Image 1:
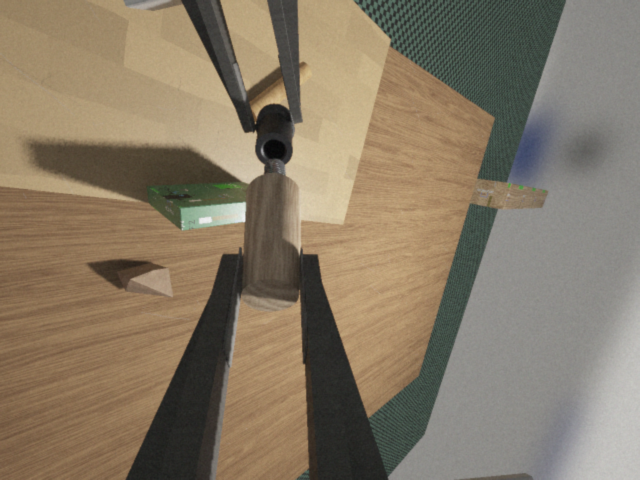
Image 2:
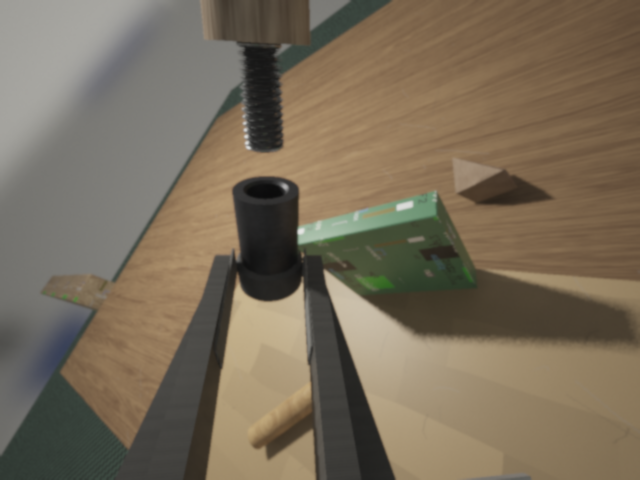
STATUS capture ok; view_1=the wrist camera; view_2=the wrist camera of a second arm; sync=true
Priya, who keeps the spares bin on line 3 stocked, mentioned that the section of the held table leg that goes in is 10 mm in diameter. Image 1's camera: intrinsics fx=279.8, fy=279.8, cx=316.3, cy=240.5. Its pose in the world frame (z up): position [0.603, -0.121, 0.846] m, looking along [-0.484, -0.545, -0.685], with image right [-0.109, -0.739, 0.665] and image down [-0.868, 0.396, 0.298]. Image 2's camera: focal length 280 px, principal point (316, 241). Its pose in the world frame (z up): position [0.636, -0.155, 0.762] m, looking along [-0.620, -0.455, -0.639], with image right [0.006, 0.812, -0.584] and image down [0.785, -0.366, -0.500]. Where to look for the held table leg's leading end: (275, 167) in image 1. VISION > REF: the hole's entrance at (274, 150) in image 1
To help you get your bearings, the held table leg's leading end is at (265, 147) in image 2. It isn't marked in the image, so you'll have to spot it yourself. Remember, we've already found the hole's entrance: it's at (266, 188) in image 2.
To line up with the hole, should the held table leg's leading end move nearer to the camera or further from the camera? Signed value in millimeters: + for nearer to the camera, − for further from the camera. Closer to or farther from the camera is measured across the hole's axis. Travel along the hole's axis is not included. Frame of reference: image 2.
3.2
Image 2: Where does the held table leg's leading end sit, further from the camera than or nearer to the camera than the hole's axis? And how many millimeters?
further, 3.2 mm
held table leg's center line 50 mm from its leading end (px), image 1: (272, 247)
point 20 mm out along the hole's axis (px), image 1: (272, 173)
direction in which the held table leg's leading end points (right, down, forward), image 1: [-0.09, -0.71, 0.70]
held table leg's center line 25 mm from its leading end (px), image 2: (258, 24)
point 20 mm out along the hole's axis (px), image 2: (261, 107)
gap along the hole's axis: 10.1 mm
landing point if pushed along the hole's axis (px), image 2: (267, 183)
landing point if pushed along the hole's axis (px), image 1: (275, 157)
